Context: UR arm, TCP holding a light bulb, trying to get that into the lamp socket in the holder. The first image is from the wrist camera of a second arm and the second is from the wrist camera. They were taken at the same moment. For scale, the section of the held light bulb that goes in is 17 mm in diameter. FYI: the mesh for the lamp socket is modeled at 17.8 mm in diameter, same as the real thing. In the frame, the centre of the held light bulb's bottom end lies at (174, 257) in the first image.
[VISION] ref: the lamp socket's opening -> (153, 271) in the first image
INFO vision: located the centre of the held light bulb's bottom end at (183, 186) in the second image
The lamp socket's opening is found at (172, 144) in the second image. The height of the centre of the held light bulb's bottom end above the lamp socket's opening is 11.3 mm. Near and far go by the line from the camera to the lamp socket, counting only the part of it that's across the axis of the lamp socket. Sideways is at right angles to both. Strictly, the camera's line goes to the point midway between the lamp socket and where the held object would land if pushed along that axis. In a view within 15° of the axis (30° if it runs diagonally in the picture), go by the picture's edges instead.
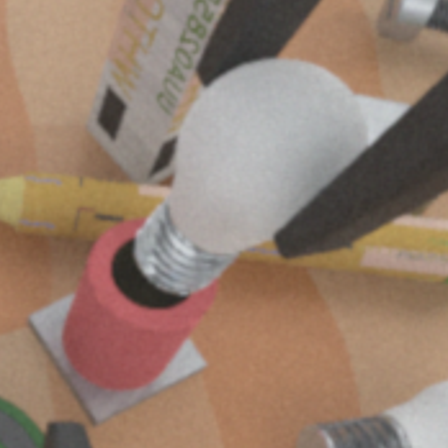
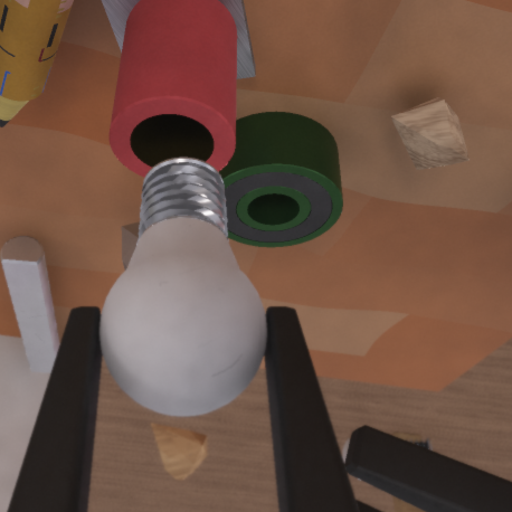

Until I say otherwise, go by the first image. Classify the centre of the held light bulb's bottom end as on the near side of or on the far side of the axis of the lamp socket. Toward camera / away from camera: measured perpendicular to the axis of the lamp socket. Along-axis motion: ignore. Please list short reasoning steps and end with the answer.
The first image: leading end at (174, 257), lamp socket at (153, 271)
The second image: leading end at (183, 186), lamp socket at (172, 144)
Let g be the gap along the axis, d the offset away from the first image's camera, and s the offset to the right in the first image
s ≈ 2.2 mm
In the first image it looks 4.3 mm out along the axis: 0.53 g + 0.85 d - 0.01 s = 4.3
In the second image it looks 8.2 mm out along the axis: 0.74 g - 0.45 d - 0.5 s = 8.2
Solving: g = 11.4 mm, d = -2.0 mm
Answer: Near side

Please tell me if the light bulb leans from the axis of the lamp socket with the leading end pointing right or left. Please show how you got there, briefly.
Leading end at (174, 257)
30 mm back along its center line: (252, 169)
If it were straight, that would be at (226, 165)
The difference has a component of 25.2 px right
At about 6.34 px/mm, that's 25.2 / 6.34 = 4.0 mm
Its back end leans asin(4.0 / 30) = 8° that way, so its leading end points left
Answer: Left
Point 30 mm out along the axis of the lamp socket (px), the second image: (161, 264)
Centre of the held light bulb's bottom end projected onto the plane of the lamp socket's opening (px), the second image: (186, 144)
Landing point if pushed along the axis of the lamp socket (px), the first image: (158, 284)

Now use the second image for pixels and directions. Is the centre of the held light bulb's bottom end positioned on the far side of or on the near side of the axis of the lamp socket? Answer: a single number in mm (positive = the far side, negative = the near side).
-0.2
